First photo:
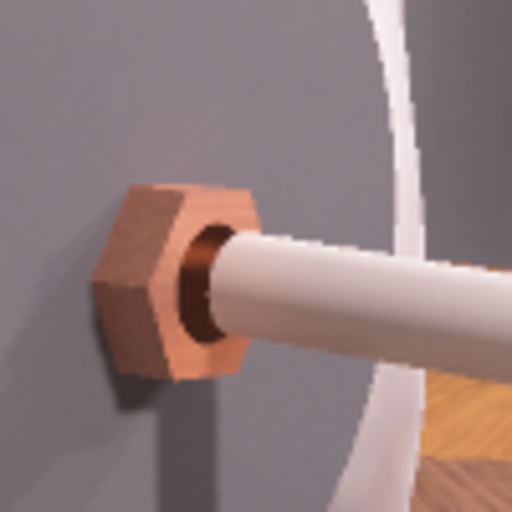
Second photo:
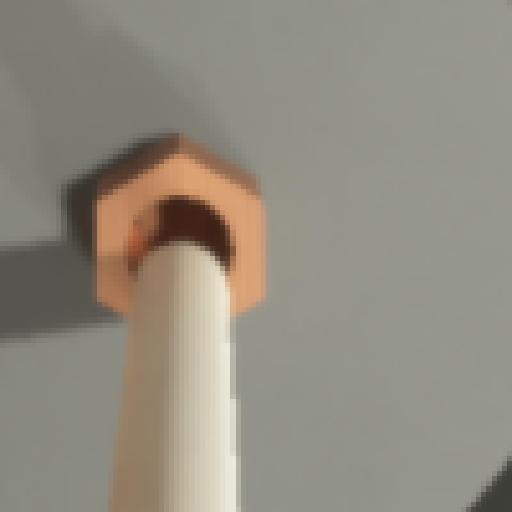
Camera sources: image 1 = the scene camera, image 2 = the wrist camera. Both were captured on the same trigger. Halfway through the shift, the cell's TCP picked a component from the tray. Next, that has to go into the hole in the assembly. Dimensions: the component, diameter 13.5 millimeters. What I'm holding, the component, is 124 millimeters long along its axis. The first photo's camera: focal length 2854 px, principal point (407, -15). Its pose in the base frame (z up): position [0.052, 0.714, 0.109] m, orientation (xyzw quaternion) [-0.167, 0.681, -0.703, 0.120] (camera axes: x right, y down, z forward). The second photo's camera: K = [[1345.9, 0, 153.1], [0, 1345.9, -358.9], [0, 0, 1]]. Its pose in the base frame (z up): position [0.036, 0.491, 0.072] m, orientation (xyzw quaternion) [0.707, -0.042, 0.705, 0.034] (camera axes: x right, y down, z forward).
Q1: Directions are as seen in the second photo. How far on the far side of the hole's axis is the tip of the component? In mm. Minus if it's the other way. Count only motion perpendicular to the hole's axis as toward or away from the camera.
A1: 6
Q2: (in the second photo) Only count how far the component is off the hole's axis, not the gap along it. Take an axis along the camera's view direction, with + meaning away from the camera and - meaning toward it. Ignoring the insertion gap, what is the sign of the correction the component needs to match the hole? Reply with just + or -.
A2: -
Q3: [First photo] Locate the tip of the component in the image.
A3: (239, 283)
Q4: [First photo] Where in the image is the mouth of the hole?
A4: (212, 284)
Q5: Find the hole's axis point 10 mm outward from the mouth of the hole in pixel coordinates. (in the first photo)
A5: (275, 292)
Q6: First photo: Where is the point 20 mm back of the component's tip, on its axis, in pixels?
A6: (365, 304)
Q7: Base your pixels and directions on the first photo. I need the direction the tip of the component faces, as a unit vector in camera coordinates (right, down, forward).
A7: [-0.84, -0.08, 0.54]
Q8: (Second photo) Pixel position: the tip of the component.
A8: (180, 290)
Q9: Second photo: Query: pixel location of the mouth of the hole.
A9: (179, 250)
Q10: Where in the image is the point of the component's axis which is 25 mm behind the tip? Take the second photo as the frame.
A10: (177, 374)
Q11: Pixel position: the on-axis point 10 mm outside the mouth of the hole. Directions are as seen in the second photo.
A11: (181, 280)
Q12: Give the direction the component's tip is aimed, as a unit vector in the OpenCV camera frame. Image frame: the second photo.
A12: [0.03, 0.06, 1.00]
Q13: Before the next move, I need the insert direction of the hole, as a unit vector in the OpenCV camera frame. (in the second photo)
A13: [0.00, 0.04, 1.00]
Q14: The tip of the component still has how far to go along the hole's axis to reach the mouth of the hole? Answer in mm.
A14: 0 mm
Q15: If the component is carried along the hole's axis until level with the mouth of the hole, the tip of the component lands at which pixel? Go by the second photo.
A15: (180, 289)
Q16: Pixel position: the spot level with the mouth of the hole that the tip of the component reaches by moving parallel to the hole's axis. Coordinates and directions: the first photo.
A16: (237, 282)
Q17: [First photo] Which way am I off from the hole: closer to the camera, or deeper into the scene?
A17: Deeper into the scene.
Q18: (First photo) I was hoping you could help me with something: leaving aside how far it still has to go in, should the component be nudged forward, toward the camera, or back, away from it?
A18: forward
